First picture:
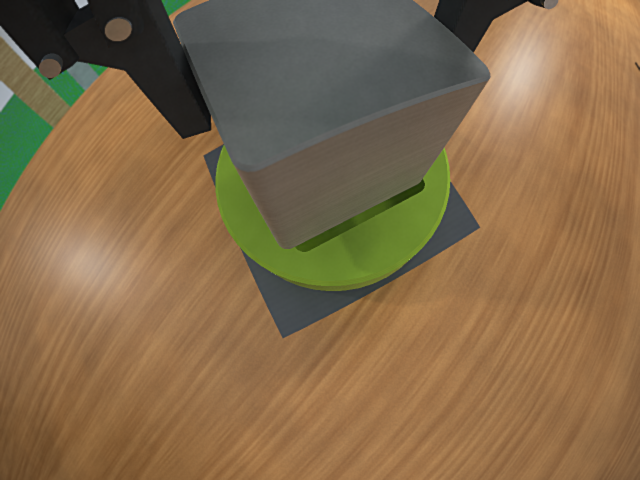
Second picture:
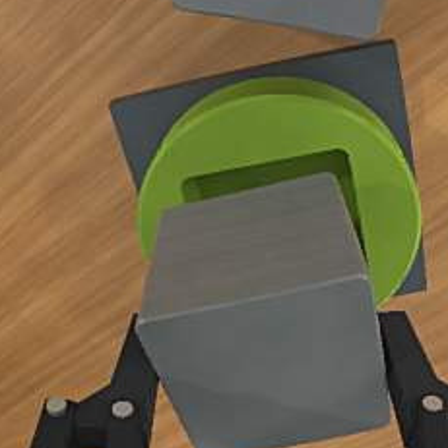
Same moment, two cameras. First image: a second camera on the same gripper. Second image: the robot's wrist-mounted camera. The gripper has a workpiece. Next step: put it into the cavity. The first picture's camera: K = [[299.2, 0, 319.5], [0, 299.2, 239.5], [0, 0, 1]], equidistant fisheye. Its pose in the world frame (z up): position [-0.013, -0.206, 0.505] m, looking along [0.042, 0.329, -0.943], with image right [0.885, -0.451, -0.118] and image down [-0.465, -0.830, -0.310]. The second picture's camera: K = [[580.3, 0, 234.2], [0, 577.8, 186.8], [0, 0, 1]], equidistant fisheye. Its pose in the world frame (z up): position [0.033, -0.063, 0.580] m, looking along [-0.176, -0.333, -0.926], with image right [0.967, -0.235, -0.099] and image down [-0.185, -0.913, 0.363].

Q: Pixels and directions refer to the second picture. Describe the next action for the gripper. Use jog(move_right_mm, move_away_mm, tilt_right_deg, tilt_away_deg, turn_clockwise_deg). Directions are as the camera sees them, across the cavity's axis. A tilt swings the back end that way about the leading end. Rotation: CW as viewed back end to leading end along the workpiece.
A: jog(4.2, -1.8, -5, -1, 1)

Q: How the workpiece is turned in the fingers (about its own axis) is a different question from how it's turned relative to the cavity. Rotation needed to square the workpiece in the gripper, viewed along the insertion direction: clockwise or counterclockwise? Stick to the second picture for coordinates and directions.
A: Clockwise

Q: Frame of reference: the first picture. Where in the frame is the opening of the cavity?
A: (331, 161)

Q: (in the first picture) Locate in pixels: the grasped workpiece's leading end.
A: (319, 149)

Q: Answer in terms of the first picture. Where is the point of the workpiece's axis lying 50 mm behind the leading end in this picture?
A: (318, 30)

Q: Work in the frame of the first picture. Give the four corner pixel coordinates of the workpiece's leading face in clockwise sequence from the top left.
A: (224, 128), (345, 78), (422, 179), (283, 250)

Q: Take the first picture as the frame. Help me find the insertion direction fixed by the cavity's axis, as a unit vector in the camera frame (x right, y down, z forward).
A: [0.08, 0.25, 0.96]

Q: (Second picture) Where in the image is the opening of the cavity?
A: (279, 237)

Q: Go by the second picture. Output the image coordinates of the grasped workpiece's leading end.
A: (265, 263)

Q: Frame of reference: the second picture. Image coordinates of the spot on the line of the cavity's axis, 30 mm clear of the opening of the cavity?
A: (277, 289)

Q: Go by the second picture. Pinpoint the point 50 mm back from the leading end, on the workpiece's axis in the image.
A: (274, 376)

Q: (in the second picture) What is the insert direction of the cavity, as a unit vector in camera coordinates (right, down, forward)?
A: [0.08, -0.43, 0.90]

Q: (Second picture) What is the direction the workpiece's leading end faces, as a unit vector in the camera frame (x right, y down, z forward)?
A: [0.00, -0.45, 0.89]

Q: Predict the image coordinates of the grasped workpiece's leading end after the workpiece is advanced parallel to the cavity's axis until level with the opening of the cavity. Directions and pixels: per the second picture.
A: (266, 241)

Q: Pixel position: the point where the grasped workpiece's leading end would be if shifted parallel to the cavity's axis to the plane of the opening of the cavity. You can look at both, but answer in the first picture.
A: (322, 167)
